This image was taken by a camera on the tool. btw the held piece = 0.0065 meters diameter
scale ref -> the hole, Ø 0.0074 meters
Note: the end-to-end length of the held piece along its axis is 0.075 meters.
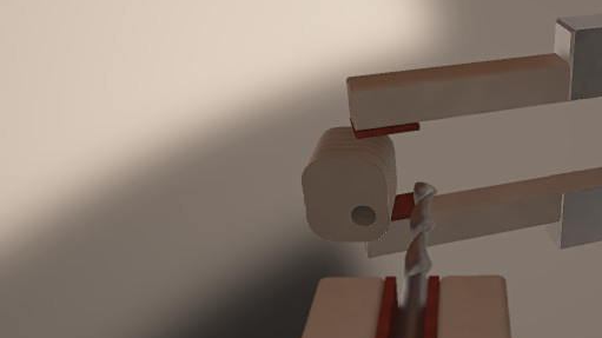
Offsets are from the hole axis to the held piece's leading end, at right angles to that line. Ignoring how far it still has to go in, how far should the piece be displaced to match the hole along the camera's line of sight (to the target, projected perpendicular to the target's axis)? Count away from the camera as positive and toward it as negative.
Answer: +17.7 mm

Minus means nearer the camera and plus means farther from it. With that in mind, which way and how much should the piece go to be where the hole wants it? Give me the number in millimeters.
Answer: +17.7 mm

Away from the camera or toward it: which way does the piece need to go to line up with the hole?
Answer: away

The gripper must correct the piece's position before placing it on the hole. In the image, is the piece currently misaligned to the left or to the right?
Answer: To the right

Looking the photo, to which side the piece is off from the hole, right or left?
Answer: Right
